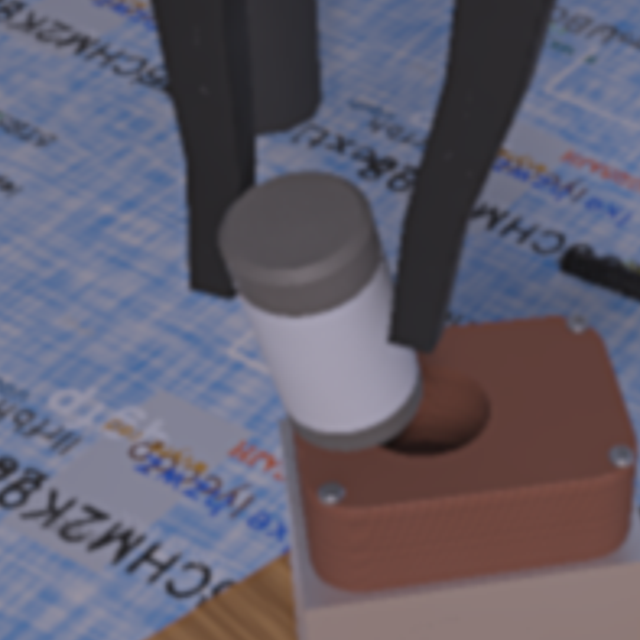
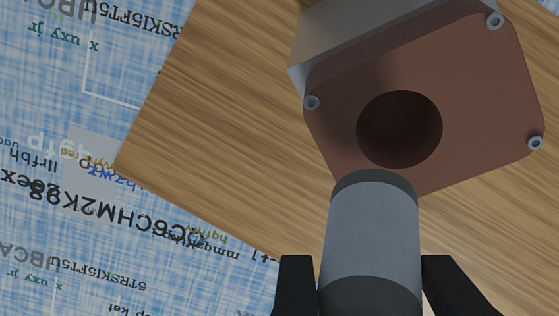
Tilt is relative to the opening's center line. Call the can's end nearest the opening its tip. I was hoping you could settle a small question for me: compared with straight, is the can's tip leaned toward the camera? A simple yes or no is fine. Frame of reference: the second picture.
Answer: Yes

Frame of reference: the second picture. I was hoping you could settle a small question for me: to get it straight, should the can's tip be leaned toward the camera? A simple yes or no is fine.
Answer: No

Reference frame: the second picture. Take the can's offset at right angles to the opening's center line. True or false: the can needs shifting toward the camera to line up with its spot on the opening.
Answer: True

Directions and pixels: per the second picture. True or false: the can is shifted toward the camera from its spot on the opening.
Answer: False

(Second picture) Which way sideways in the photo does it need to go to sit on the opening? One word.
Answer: right

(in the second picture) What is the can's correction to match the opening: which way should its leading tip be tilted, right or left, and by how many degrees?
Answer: Left, 9 degrees
